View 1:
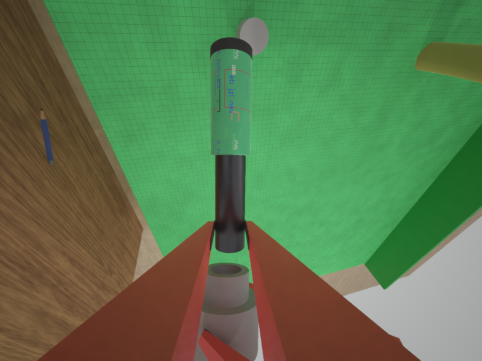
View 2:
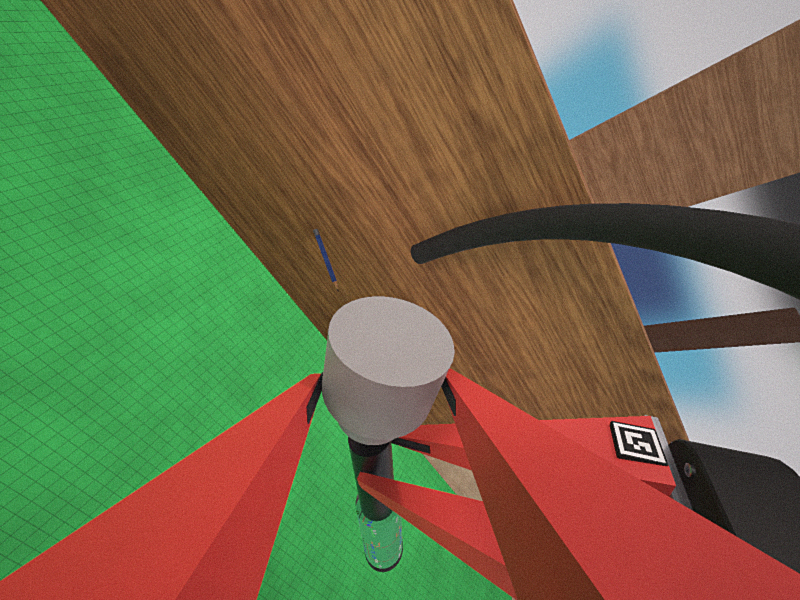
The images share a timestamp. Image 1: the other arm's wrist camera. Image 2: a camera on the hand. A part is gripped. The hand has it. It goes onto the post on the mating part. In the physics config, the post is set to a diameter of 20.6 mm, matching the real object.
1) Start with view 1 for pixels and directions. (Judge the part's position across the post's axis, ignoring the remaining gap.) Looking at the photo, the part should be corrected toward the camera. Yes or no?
No
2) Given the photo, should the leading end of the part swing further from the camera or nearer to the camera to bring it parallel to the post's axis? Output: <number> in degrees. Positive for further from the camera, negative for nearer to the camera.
-14
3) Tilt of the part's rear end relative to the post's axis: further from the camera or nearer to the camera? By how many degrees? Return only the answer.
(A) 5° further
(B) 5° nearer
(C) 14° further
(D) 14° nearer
D
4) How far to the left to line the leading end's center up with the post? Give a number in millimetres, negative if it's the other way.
-2.6
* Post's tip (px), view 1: (229, 246)
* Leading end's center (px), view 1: (226, 268)
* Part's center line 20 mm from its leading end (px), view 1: (224, 299)
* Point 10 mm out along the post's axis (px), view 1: (229, 259)
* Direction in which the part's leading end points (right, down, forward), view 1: [0.04, -0.99, 0.16]
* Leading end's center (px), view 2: (371, 410)
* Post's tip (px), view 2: (369, 436)
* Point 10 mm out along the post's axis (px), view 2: (367, 423)
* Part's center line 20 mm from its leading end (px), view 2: (379, 382)
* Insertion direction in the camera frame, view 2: [0.02, 0.84, 0.54]
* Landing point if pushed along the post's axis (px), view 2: (374, 432)
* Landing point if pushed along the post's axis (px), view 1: (226, 246)
